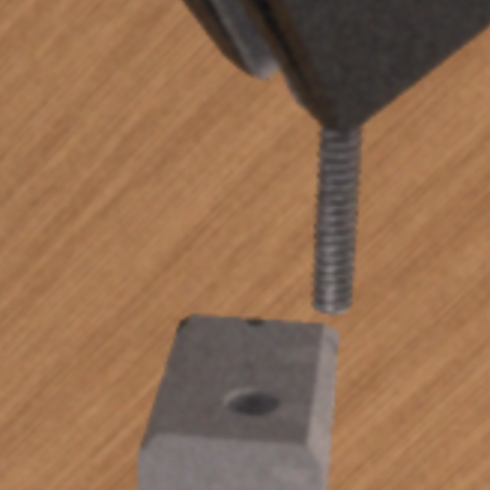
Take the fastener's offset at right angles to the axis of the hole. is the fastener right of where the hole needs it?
yes
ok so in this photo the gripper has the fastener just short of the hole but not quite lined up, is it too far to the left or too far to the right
too far to the right
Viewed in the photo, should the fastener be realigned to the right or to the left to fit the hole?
Left
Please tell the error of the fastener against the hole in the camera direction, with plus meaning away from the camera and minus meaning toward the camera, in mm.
+2.5 mm
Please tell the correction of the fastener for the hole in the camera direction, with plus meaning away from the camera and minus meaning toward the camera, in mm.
-2.5 mm
